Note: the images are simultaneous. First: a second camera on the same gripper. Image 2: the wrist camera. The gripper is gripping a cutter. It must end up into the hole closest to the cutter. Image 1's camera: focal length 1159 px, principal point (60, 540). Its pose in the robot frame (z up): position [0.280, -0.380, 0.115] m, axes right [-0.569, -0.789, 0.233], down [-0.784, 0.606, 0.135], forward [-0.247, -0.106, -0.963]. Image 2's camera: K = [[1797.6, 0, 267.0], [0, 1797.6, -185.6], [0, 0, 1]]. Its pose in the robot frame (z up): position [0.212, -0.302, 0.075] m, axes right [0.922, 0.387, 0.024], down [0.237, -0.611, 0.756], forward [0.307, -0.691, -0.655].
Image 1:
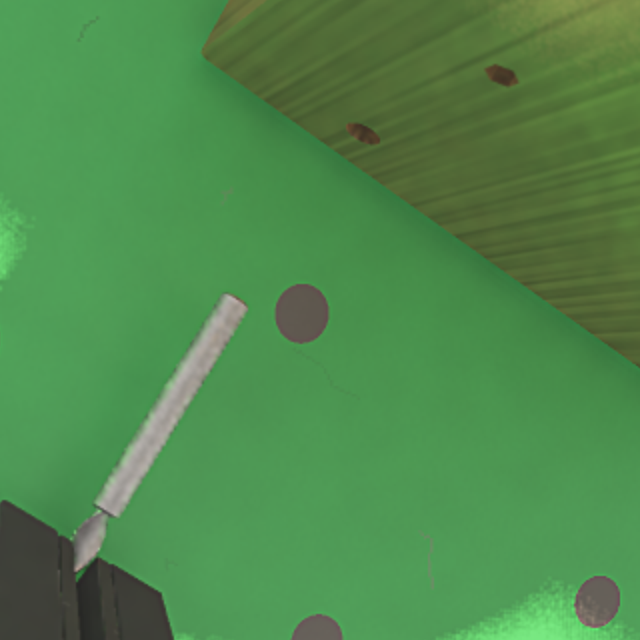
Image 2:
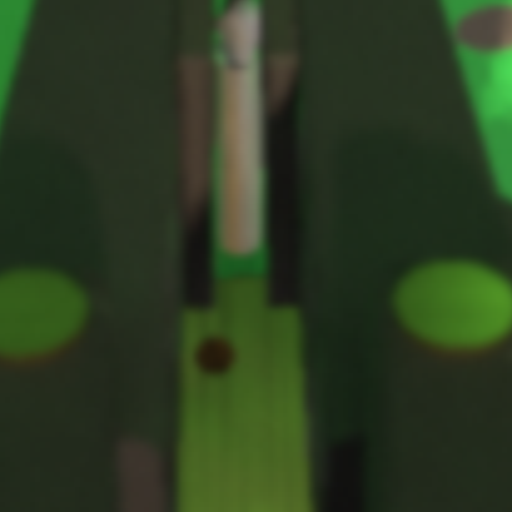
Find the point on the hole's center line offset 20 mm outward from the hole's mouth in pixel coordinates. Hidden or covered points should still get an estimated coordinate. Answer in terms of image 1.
(262, 315)
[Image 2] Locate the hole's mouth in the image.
(214, 355)
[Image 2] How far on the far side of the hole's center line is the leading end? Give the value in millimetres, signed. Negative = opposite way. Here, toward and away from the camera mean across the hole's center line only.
0.2
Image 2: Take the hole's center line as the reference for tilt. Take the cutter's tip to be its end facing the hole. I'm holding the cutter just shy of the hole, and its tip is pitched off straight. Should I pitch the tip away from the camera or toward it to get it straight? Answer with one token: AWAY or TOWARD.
AWAY
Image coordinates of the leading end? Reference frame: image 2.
(240, 238)
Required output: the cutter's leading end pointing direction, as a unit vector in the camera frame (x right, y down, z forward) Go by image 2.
[0.00, 0.70, 0.71]
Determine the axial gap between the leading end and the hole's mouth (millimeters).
20.0 mm
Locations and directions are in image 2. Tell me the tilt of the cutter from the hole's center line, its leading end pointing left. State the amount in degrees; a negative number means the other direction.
2
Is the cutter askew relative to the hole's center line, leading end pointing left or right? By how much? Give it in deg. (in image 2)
Left, 2 deg
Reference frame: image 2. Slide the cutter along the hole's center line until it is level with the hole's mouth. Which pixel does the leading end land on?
(249, 349)
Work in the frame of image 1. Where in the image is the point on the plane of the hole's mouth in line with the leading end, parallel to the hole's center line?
(336, 117)
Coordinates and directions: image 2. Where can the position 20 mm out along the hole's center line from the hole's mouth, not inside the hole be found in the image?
(201, 245)
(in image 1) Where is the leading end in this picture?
(236, 299)
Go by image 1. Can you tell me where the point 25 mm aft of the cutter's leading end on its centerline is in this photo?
(99, 519)
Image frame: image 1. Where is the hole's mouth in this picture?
(363, 133)
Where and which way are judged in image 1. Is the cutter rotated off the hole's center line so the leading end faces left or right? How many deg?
Right, 3 deg
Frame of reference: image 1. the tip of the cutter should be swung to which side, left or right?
left
